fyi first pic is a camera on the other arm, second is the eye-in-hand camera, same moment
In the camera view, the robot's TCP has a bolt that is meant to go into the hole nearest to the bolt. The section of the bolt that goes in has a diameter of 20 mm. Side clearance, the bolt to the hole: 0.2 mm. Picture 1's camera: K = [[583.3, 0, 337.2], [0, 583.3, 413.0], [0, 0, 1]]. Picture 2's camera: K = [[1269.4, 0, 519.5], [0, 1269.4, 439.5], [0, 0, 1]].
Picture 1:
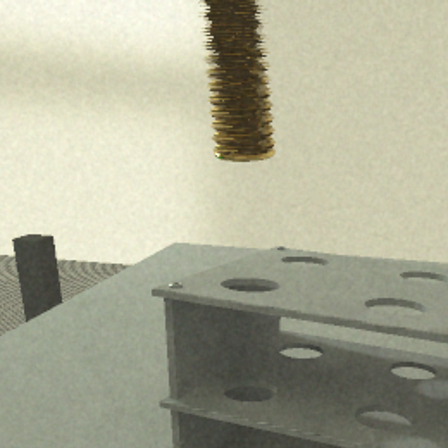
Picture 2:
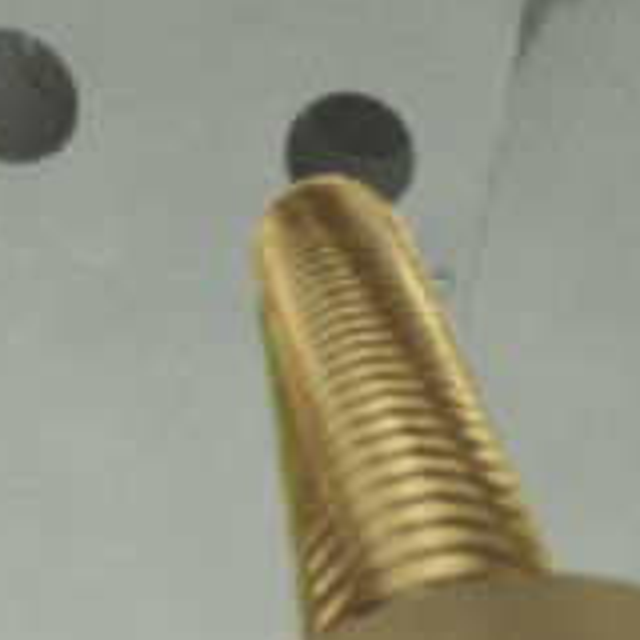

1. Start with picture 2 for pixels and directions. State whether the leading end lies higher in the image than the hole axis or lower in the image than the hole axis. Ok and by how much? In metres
lower, 0.0019 m
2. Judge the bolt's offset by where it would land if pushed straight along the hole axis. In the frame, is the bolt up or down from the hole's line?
It's down from the line in the frame.
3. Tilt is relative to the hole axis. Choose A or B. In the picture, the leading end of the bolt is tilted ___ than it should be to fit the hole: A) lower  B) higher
B
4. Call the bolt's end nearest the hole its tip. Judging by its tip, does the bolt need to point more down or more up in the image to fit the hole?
down
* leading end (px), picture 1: [245, 155]
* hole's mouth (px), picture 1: [250, 284]
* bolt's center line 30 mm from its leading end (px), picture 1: [235, 42]
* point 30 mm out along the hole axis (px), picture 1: [251, 192]
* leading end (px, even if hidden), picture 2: [328, 248]
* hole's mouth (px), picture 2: [349, 158]
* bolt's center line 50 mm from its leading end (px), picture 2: [379, 427]
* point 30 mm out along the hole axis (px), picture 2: [333, 211]
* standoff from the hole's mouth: 0.0407 m
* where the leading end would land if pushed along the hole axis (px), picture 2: [351, 170]
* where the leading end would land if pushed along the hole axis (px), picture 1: [245, 284]
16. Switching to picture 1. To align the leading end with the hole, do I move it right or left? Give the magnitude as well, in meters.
right, 0.0018 m
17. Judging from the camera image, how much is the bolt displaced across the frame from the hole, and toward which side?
1.8 mm toward the left
